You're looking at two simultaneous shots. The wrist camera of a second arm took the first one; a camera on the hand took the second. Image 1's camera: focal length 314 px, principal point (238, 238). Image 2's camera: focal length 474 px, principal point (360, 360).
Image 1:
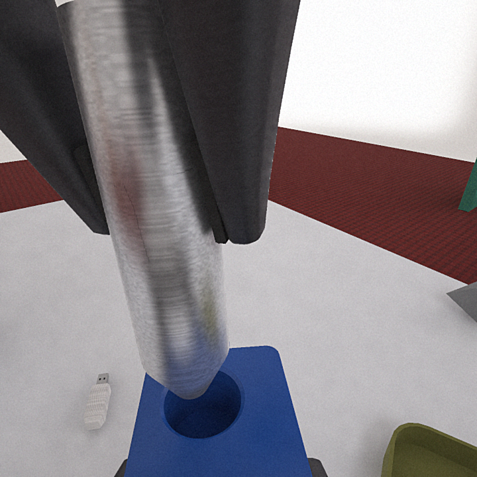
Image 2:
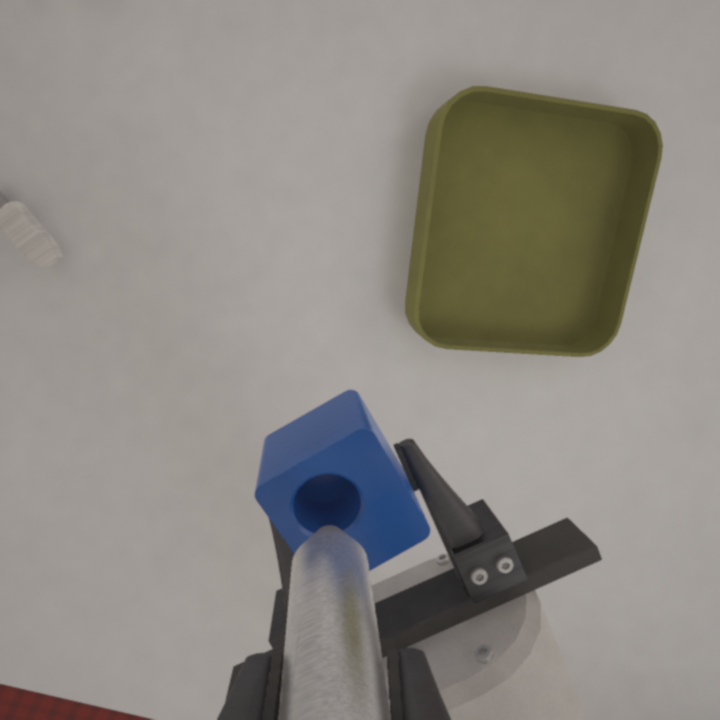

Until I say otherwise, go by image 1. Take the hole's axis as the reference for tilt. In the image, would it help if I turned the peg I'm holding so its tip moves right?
No

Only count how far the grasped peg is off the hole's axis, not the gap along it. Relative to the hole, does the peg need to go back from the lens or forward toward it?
Back from the lens, 2.8 mm.

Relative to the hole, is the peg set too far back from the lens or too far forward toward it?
Too far forward toward the lens, 2.8 mm.

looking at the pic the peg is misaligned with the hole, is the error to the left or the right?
to the left

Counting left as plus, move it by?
-2.0 mm
